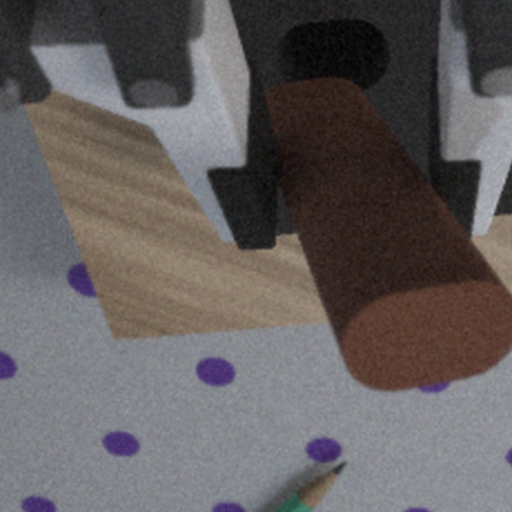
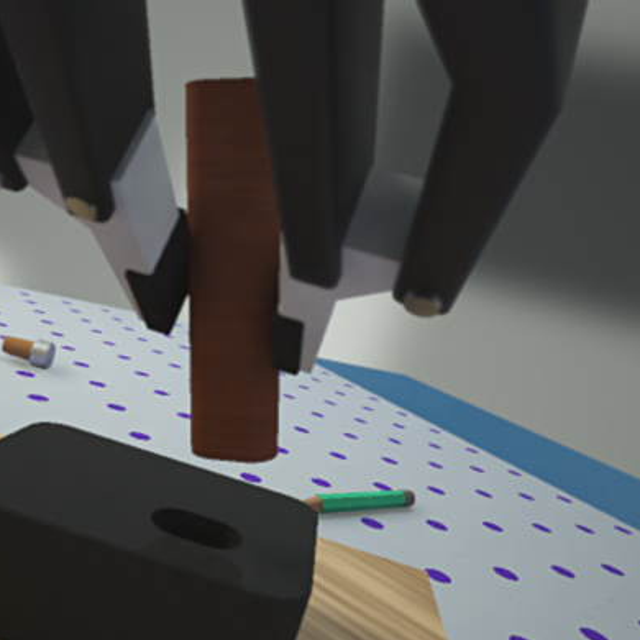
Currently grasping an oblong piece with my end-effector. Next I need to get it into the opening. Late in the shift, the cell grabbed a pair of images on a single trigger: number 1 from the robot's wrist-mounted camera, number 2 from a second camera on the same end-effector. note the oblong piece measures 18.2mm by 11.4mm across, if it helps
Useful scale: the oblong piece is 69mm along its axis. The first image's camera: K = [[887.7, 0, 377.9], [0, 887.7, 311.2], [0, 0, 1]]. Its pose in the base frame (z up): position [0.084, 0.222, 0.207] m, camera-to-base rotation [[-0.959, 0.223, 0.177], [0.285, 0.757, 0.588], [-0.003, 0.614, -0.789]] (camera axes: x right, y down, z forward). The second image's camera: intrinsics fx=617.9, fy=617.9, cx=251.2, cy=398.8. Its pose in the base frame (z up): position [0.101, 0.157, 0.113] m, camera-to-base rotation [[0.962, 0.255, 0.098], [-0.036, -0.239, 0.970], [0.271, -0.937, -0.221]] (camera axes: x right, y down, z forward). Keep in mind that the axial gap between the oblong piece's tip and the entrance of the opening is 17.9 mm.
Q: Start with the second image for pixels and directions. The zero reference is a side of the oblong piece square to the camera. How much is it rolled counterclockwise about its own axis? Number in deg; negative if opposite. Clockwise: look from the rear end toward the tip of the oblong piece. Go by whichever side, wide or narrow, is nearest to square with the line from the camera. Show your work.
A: Across its tip, its midline runs from (192, 447) to (277, 455)
Square to the camera, that would run from (190, 451) to (277, 451)
So it's rolled about 14° clockwise
Answer: -14

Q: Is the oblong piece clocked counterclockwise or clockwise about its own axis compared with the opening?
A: clockwise

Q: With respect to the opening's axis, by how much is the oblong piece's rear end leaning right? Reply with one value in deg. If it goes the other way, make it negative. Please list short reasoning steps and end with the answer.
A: Tip at (234, 451)
50 mm back along its center line: (235, 197)
If it were straight, that would be at (304, 208)
The difference has a component of 68.5 px left
At about 5.37 px/mm, that's 68.5 / 5.37 = 12.8 mm
Its rear end leans asin(12.8 / 50) = 15° that way, so its tip points right
Answer: -15

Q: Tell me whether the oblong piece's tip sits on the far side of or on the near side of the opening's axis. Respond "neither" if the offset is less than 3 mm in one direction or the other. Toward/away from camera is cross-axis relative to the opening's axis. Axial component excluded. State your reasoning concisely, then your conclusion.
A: The second image: tip at (234, 451), opening at (197, 527)
The first image: tip at (312, 114), opening at (332, 58)
Let g be the gap along the axis, d the offset away from the second image's camera, and s the offset to the right in the second image
s ≈ 3.1 mm
In the second image it looks 16.9 mm out along the axis: 0.9 g + 0.43 d - 0.01 s = 16.9
In the first image it looks 9.2 mm out along the axis: 0.38 g + 0.87 d + 0.31 s = 9.2
Solving: g = 18.1 mm, d = 1.6 mm
Answer: neither

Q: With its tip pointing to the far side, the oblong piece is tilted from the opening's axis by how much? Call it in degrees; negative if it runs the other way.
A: 4

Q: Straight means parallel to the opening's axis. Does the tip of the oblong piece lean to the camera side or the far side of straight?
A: It leans to the far side, by 4°.
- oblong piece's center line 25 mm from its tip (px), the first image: (343, 171)
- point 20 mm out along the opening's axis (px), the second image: (221, 440)
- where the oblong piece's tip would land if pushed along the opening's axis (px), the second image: (212, 528)
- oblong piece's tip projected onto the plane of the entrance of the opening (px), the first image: (318, 70)
